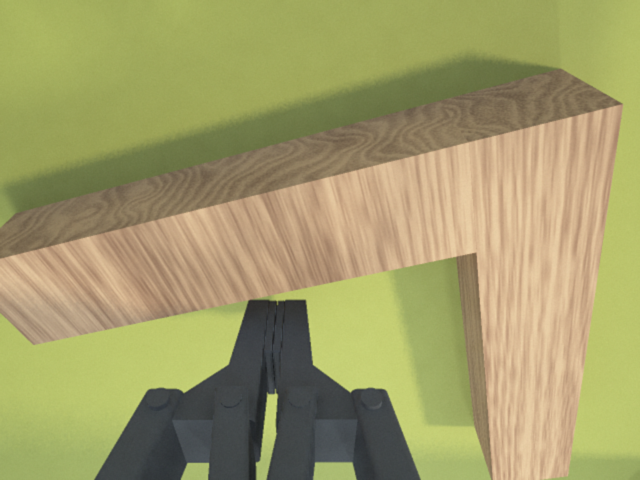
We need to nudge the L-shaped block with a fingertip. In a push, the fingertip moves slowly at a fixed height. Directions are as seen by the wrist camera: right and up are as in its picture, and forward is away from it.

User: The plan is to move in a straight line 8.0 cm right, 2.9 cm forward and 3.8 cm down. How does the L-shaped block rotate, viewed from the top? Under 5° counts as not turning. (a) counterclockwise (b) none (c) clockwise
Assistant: a

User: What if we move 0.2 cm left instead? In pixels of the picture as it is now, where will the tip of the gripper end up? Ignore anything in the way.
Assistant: (273, 321)

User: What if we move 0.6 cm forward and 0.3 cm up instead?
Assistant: (280, 306)

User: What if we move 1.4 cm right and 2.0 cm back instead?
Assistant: (330, 337)
